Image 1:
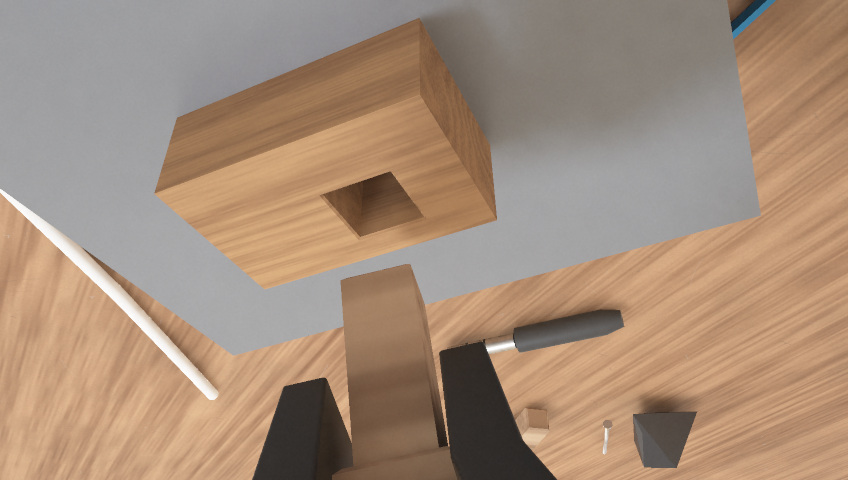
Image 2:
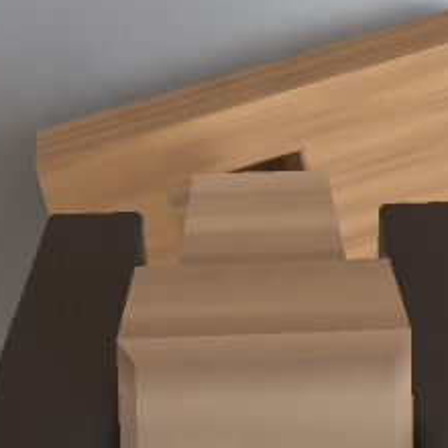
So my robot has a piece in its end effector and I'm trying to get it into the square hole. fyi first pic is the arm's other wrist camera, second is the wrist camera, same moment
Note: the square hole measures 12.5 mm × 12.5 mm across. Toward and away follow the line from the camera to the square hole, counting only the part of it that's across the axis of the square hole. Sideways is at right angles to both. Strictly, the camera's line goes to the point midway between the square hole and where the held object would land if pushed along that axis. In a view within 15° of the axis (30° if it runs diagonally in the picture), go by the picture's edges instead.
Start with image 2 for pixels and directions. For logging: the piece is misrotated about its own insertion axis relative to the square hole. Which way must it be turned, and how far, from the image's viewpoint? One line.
counterclockwise 14 degrees
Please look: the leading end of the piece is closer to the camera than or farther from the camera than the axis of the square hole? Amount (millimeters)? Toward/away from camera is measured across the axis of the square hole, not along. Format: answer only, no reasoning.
closer, 4 mm
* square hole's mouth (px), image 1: (374, 207)
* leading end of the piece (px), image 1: (383, 288)
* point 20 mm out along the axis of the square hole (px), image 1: (369, 309)
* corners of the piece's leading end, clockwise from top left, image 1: (346, 278), (405, 264), (418, 299), (362, 312)
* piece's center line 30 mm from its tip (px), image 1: (405, 469)
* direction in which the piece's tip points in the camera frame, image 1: [-0.13, -0.74, 0.66]
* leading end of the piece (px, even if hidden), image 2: (261, 234)
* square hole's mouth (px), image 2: (253, 234)
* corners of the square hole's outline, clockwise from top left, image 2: (170, 190), (299, 150), (334, 277), (206, 318)
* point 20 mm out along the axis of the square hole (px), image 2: (286, 296)
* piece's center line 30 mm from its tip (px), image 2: (265, 371)
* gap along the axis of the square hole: 14 mm
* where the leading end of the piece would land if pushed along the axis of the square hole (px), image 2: (240, 196)
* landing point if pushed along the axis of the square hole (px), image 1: (385, 220)
